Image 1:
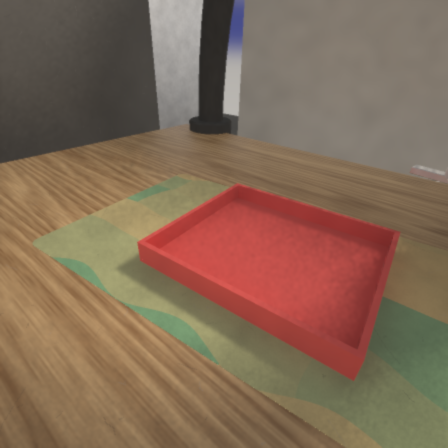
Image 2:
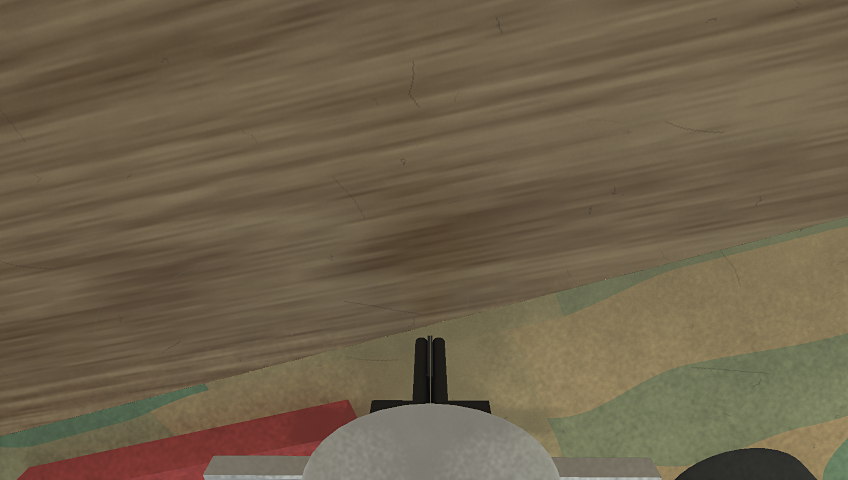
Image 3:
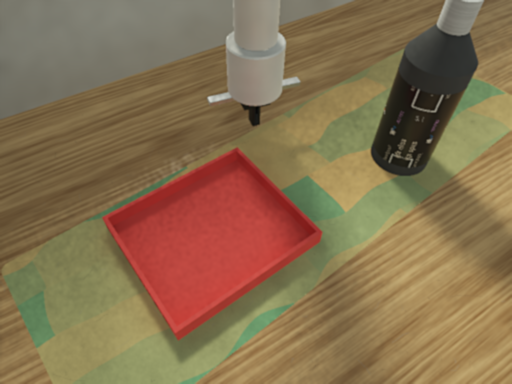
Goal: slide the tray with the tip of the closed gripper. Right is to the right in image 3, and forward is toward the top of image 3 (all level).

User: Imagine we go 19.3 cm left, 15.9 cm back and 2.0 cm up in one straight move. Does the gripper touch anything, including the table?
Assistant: No.
